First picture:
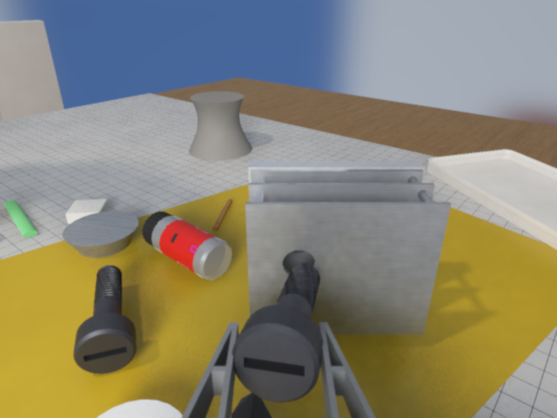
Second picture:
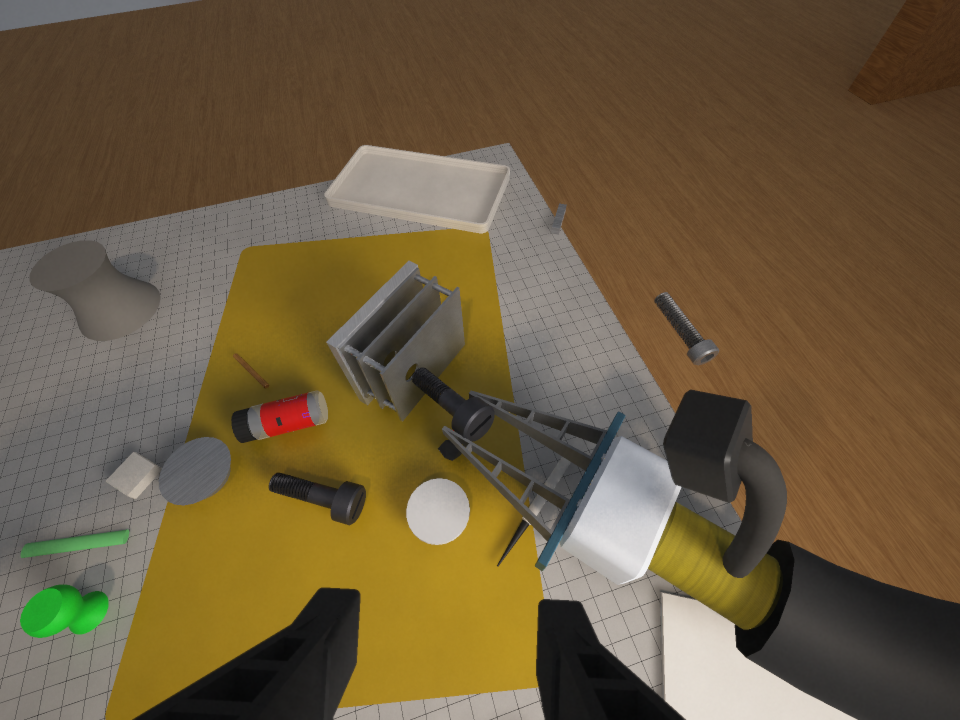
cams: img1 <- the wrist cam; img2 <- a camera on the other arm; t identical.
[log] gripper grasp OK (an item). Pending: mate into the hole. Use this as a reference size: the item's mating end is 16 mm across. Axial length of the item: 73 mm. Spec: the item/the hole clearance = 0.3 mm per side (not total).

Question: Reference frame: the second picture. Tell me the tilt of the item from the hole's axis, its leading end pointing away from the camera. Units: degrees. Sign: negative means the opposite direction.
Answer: 15
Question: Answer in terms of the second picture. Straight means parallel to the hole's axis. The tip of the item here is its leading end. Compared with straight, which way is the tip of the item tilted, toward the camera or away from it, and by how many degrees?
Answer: Away from the camera, 15°
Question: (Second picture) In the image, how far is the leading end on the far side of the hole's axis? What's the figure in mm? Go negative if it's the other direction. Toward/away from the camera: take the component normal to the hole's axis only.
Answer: 5.8
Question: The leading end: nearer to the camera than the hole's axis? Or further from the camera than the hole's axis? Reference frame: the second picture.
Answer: further
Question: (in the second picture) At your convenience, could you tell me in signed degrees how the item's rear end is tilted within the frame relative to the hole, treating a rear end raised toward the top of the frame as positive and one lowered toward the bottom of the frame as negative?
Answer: -7°
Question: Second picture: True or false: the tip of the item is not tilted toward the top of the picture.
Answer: False
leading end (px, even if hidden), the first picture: (304, 276)
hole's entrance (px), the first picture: (298, 264)
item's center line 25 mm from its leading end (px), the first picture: (296, 300)
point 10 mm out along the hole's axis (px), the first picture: (299, 276)
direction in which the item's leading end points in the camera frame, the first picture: [0.20, -0.26, 0.95]
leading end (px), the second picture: (419, 375)
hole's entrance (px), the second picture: (412, 372)
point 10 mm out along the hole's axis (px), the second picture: (421, 378)
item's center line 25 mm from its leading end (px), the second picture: (438, 391)
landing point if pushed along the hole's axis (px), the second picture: (415, 373)
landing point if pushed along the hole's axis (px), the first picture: (304, 272)
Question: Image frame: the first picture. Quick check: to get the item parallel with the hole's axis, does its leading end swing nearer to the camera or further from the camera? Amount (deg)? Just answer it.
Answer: 13° nearer
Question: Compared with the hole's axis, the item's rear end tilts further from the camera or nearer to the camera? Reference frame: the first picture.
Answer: nearer
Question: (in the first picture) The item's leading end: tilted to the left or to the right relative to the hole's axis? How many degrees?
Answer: 11° right
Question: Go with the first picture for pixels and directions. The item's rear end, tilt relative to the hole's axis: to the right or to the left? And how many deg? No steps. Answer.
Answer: 11° left
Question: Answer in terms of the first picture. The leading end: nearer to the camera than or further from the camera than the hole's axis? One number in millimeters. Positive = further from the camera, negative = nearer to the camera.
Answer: 5.4
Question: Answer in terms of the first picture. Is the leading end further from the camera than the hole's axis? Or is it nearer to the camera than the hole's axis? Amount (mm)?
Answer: 5.4 mm further
